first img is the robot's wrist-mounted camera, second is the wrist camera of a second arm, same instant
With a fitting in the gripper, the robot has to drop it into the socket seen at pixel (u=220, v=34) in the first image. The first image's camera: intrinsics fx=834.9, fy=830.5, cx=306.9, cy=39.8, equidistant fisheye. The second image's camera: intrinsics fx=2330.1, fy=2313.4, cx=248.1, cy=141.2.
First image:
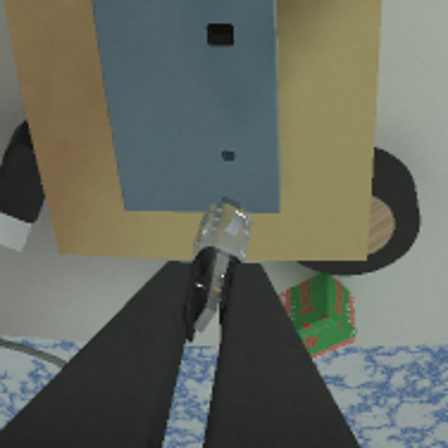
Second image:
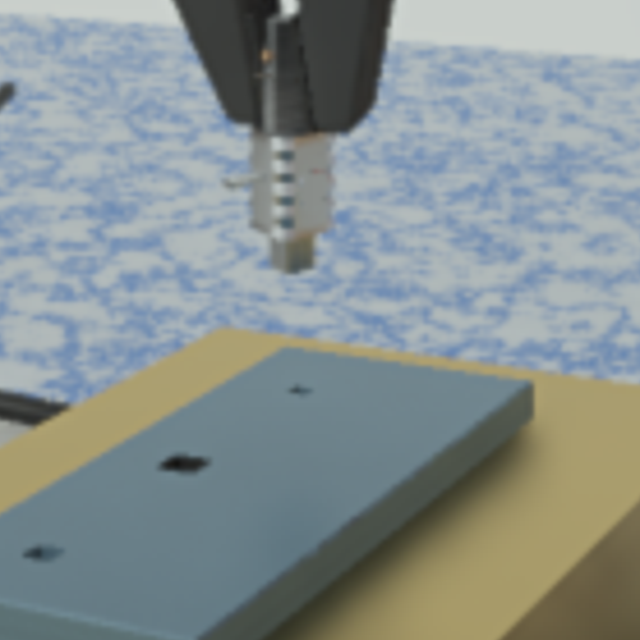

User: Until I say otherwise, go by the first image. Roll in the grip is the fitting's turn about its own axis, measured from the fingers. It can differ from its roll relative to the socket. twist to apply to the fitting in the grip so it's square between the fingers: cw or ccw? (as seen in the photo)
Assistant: ccw
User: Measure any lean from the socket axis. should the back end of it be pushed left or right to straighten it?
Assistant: right
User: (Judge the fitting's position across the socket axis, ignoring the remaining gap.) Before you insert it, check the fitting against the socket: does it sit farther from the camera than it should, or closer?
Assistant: Farther
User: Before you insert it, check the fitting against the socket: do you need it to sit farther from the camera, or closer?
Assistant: Closer
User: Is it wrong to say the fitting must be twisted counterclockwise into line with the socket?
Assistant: No
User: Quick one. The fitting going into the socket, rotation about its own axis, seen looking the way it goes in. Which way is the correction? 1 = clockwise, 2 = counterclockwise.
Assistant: 2
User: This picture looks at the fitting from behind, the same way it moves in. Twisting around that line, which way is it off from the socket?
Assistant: Clockwise.
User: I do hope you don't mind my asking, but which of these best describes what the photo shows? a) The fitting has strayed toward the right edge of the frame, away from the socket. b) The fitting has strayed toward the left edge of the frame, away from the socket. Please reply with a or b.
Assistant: a
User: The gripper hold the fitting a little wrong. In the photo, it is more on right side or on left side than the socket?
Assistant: Right side
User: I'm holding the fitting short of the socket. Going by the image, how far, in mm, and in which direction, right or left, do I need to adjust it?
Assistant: 6.6 mm, left
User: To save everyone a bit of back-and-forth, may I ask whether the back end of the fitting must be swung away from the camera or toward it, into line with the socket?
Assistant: Away
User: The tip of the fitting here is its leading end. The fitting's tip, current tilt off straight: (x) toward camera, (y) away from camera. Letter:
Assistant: y
